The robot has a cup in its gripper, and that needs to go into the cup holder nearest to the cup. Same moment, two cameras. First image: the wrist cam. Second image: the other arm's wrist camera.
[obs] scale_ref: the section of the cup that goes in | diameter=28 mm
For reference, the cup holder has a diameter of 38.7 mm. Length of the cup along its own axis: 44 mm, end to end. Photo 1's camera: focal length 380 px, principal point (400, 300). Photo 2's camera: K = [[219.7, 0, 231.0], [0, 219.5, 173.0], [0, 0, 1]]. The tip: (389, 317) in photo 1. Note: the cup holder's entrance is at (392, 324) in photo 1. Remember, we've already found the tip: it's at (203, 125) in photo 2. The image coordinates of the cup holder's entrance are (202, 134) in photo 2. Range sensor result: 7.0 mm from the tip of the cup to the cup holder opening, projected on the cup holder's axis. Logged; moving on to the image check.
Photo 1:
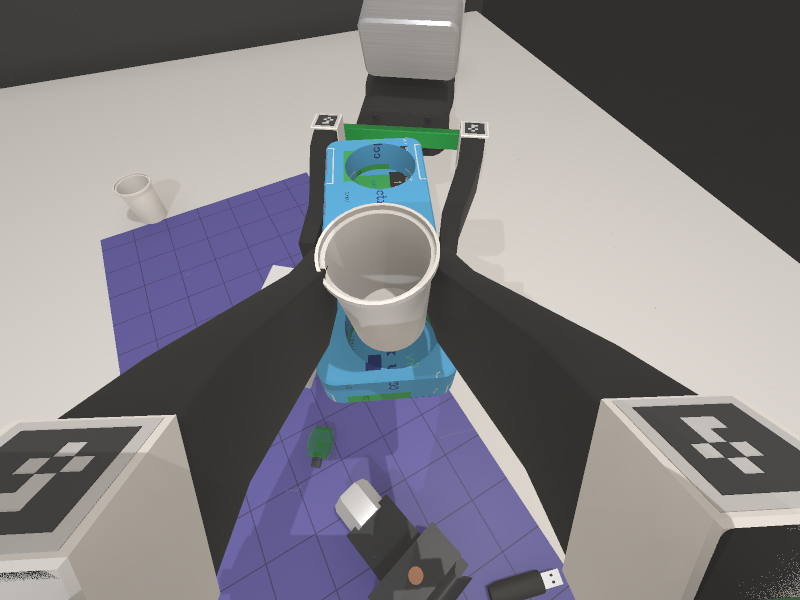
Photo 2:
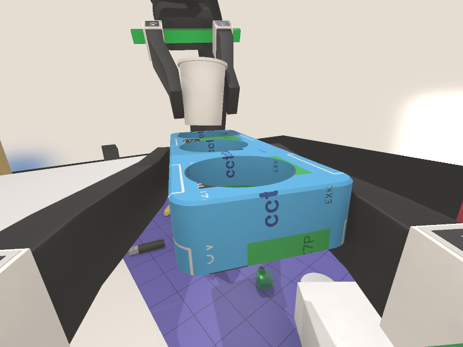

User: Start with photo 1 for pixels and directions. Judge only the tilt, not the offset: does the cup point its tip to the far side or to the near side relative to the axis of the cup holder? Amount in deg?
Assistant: 4° to the far side
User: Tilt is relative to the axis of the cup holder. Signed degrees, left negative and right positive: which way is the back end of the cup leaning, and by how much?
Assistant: -4°
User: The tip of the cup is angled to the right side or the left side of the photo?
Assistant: It is angled to the right side.
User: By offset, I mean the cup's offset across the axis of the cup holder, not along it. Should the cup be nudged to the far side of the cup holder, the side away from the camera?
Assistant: Yes
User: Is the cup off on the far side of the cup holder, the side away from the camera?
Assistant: No
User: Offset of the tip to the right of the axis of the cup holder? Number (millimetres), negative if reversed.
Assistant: -1
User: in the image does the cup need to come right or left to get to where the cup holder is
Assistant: right
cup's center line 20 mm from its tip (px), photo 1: (384, 291)
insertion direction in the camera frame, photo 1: [0.00, 0.55, 0.84]
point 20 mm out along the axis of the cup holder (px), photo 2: (200, 107)
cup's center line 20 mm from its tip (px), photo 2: (203, 98)
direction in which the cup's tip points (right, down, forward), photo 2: [-0.02, 0.97, 0.22]
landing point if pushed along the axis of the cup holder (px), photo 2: (203, 134)
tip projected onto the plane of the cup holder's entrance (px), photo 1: (390, 326)
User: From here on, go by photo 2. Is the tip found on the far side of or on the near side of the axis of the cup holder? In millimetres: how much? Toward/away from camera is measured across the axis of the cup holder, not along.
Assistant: 1 mm to the far side
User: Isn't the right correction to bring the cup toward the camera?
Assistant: Yes
